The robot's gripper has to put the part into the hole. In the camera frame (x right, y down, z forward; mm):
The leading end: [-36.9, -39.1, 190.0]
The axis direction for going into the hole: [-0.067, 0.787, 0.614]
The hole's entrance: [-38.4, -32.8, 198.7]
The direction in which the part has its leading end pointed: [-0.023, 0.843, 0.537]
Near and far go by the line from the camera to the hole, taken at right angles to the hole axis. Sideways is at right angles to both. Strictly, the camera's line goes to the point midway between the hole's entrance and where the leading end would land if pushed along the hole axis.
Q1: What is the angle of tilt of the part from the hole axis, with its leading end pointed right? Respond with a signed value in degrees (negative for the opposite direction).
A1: 2
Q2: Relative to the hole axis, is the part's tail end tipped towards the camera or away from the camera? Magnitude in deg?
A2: 6 deg away
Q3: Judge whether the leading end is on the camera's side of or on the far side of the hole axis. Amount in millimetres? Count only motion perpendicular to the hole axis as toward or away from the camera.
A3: 3.0 mm to the camera's side
